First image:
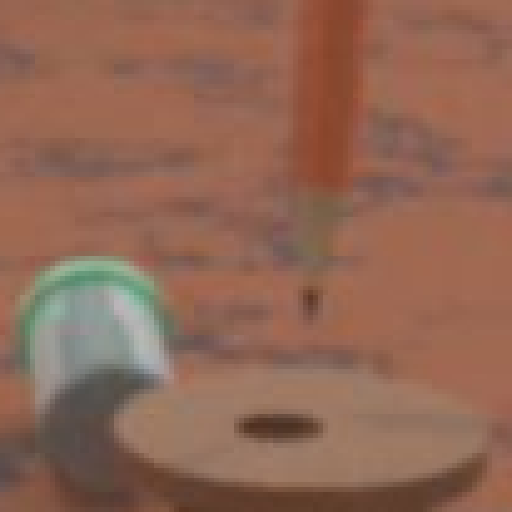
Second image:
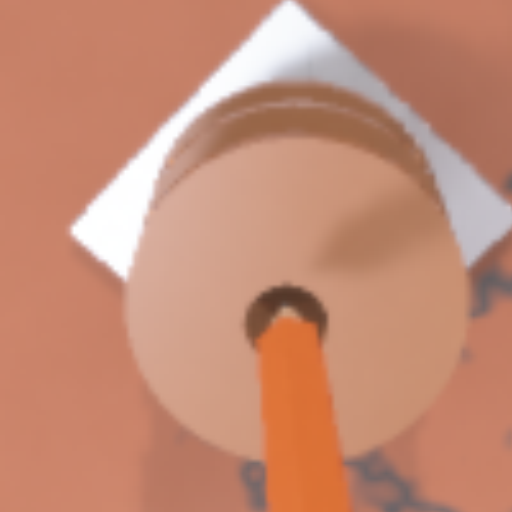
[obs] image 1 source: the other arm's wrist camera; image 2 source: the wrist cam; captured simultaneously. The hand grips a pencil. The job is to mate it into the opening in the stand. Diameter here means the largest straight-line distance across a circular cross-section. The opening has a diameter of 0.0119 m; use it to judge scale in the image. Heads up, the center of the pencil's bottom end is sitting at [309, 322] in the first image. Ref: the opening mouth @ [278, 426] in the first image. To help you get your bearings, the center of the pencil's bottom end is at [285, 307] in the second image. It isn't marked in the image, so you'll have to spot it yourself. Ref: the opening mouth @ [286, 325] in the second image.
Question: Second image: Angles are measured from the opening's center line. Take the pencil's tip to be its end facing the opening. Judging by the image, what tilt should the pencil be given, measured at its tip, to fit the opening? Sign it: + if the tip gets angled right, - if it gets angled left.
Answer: 2°
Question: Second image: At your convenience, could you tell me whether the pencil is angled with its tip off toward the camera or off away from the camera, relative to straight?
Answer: Away
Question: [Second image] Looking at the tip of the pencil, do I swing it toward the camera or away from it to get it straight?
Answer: Toward
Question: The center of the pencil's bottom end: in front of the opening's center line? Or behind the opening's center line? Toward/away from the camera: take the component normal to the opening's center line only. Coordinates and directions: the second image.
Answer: In front
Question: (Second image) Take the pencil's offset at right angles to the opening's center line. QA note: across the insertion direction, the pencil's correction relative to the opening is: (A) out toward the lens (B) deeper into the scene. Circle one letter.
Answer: B
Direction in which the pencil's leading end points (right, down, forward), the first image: [-0.04, 0.93, 0.38]
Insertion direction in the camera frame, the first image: [0.00, 0.92, 0.38]
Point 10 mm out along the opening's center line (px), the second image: [286, 347]
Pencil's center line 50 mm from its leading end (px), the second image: [301, 432]
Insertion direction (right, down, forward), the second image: [-0.01, -0.49, 0.87]
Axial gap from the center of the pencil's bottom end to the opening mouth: 12.7 mm
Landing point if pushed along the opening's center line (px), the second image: [285, 281]
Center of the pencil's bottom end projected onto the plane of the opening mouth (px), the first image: [306, 414]
